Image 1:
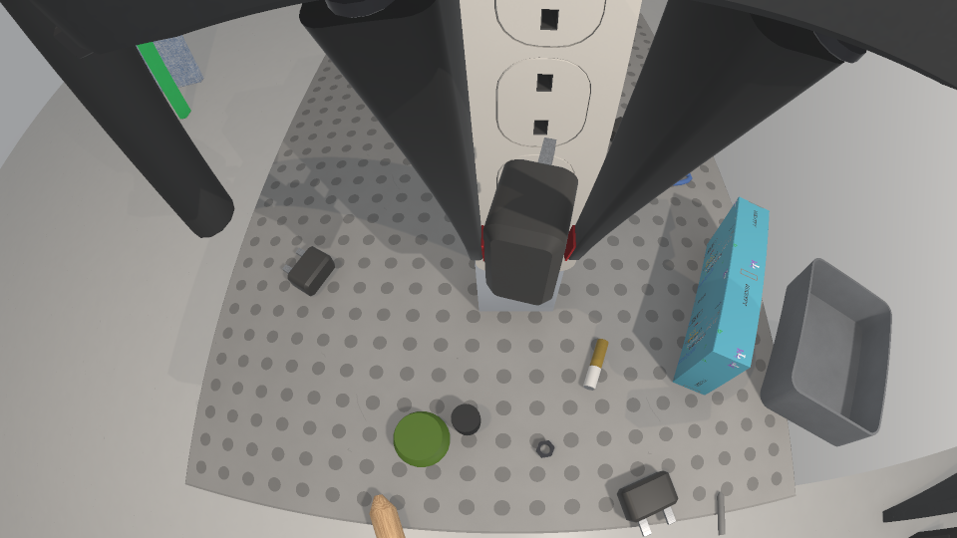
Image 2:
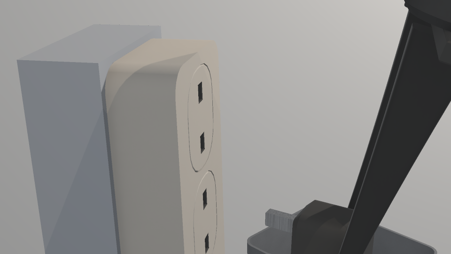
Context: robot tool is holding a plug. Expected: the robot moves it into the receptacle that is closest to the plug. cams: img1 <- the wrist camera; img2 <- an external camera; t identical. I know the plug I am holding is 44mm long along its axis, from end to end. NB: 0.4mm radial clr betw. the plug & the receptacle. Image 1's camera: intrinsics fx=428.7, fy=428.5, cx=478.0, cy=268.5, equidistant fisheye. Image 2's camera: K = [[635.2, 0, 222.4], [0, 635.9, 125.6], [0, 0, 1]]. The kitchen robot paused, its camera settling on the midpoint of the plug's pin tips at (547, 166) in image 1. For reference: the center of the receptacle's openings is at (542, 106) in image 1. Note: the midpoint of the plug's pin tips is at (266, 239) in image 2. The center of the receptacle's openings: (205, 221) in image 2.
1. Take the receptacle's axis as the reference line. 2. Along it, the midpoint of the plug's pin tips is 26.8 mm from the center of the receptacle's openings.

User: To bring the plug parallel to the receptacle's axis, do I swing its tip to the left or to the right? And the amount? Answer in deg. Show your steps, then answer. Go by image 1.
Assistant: Tip at (547, 166)
30 mm back along its center line: (529, 237)
If it were straight, that would be at (554, 237)
The difference has a component of 25.1 px to the left
At about 3.26 px/mm, that's 25.1 / 3.26 = 7.7 mm
Its back end leans asin(7.7 / 30) = 15° that way, so its tip points to the right
Final answer: left, 15°
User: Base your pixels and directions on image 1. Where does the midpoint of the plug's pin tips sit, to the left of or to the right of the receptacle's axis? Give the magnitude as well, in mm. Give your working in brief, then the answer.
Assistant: Tip at (547, 166), receptacle at (542, 106)
Gap along the axis ≈ 26.8 mm
Pushed straight in, it lands at (541, 117)
Its miss has a component of 2.9 px to the left
Scale that way ≈ 2.6 px/mm
Offset = 2.9 / 2.6 = 1.1 mm
Final answer: left, 1.1 mm
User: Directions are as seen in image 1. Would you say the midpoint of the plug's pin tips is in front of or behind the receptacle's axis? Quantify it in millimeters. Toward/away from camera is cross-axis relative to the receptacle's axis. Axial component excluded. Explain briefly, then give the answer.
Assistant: Image 1: tip at (547, 166), receptacle at (542, 106)
Image 2: tip at (266, 239), receptacle at (205, 221)
Let g be the gap along the axis, d the offset away from image 1's camera, and s the offset to the right in image 1
s ≈ -1.1 mm
In image 1 it looks 20.9 mm out along the axis: 0.62 g + 0.78 d = 20.9
In image 2 it looks 26.5 mm out along the axis: 0.97 g + 0.17 d + 0.2 s = 26.5
Solving: g = 26.5 mm, d = 5.7 mm
Final answer: behind, 5.7 mm
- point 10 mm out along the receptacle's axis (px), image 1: (544, 122)
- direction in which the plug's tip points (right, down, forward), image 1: [0.27, -0.86, 0.44]
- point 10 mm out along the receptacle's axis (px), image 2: (228, 223)
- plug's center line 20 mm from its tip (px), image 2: (309, 252)
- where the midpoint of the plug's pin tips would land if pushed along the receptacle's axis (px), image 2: (206, 232)
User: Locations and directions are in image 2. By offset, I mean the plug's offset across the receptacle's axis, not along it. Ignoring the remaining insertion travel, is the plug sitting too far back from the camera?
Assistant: Yes.
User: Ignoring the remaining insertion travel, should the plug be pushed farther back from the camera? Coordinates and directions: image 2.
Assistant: No.
